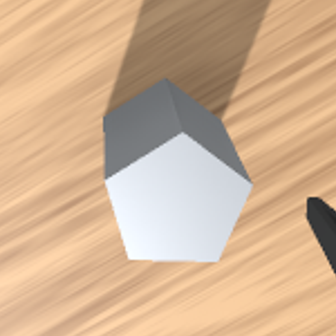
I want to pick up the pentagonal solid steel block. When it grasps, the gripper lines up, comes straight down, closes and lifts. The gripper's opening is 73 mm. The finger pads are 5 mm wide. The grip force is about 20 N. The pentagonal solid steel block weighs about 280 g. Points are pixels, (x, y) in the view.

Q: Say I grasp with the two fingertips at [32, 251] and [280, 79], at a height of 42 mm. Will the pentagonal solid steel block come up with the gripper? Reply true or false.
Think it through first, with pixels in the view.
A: Way in: clear.
The fingers overlap it by 3 mm from their tips.
Width at the pads: 26 mm
Once gripped, the pads press on it about 20° from head-on.
Weight: about 280 g
Center of mass: [168, 167], 10 mm horizontally from the middle of where it's gripped
The pads can hold that.
Answer: true
